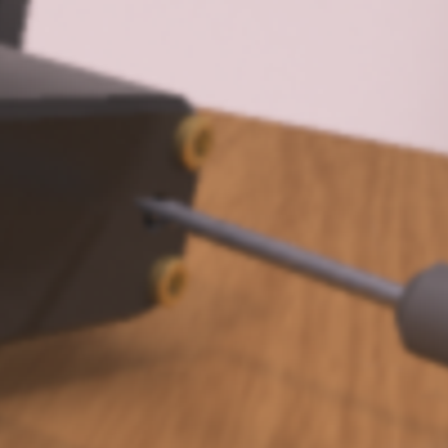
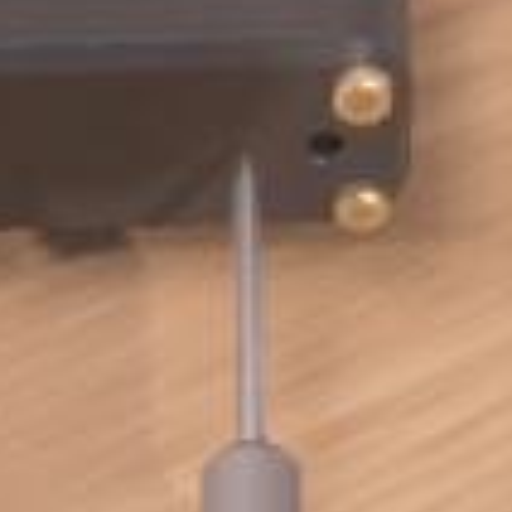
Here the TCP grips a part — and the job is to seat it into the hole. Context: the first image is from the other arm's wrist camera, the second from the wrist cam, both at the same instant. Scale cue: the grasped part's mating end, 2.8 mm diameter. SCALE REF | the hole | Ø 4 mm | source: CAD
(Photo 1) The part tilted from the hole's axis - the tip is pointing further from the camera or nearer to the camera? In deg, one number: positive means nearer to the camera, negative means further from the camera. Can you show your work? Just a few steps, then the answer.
If it were straight, the part would be seen about 56° from end-on
It's seen about 58° from end-on
Its back end leans 58 - 56 = 2° further from the camera, so its tip points nearer to the camera
Answer: 2

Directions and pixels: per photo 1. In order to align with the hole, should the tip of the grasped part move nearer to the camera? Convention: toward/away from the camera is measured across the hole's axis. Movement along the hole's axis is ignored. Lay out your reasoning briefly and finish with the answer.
Photo 1: tip at (135, 201), hole at (156, 212)
Photo 2: tip at (247, 153), hole at (325, 149)
Let g be the gap along the axis, d the offset away from photo 1's camera, and s the offset downward in photo 1
s ≈ -0.4 mm
In photo 1 it looks -2.8 mm out along the axis: 0.84 g + 0.54 d = -2.8
In photo 2 it looks -8.6 mm across the axis (right is positive): 0.98 d - 0.22 s = -8.6
Solving: g = 2.4 mm, d = -8.9 mm
Answer: No

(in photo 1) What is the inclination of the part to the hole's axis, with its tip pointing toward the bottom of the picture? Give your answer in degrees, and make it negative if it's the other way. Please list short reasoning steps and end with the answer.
Tip at (135, 201)
30 mm back along its center line: (360, 284)
If it were straight, that would be at (360, 273)
The difference has a component of 9.8 px toward the bottom of the picture
At about 9.43 px/mm, that's 9.8 / 9.43 = 1.0 mm
Its back end leans asin(1.0 / 30) = 2° that way, so its tip points toward the top of the picture
Answer: -2
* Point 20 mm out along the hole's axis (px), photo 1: (298, 258)
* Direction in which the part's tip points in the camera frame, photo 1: [-0.77, -0.31, 0.55]
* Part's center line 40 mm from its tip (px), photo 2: (251, 489)
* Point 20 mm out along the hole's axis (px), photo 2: (325, 304)
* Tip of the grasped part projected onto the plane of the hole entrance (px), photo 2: (247, 134)
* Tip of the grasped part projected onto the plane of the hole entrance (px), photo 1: (118, 196)

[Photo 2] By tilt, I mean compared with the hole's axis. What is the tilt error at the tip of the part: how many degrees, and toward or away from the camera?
2° toward the camera

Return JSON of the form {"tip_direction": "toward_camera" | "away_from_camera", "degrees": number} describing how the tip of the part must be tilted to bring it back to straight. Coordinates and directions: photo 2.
{"tip_direction": "away_from_camera", "degrees": 2}

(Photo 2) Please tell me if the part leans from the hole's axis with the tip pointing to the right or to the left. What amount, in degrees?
Left, 1 degree
